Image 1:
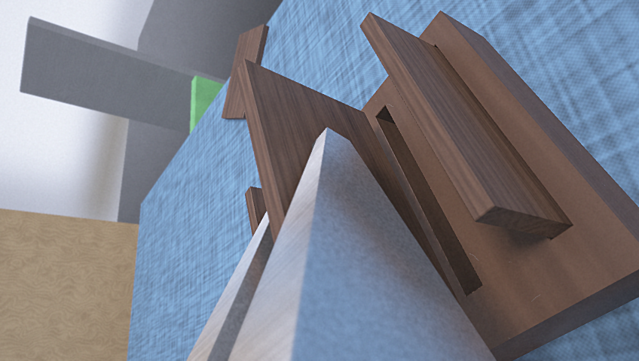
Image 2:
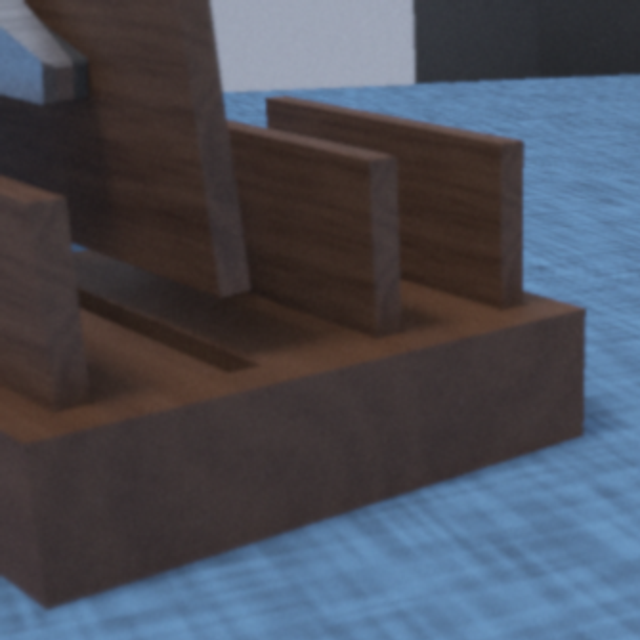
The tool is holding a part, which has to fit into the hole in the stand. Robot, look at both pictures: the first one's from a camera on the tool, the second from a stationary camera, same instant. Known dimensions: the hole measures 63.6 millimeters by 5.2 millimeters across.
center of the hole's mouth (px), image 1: (418, 185)
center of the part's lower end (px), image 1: (398, 196)
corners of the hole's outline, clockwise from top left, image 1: (384, 105), (482, 285), (465, 296), (375, 116)
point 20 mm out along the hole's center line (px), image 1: (363, 171)
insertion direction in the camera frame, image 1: [0.81, 0.18, 0.55]
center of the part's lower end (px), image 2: (119, 253)
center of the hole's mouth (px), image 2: (128, 318)
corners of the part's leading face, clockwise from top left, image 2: (9, 221), (36, 215), (250, 291), (221, 299)
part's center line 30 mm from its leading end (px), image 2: (81, 40)
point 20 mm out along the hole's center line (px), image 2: (113, 180)
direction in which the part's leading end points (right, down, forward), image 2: [0.03, 0.91, 0.41]
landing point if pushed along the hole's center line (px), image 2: (125, 310)
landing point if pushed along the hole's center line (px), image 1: (420, 201)

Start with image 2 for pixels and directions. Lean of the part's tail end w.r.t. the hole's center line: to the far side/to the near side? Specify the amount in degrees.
near side, 2°

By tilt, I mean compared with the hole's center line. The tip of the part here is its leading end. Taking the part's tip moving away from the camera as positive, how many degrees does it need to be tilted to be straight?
-2°

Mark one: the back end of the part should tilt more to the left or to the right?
right

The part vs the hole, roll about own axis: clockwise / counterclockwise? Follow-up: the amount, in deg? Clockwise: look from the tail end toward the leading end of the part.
counterclockwise, 1°

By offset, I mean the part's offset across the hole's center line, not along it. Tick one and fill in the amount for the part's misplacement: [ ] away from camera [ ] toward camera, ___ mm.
Away from camera, 4.5 mm

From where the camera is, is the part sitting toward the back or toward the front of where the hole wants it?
back

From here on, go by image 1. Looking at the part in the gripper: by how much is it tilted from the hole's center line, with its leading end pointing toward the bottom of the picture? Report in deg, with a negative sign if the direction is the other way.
3

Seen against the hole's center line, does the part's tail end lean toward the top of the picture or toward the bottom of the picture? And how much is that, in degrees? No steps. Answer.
up, 3°
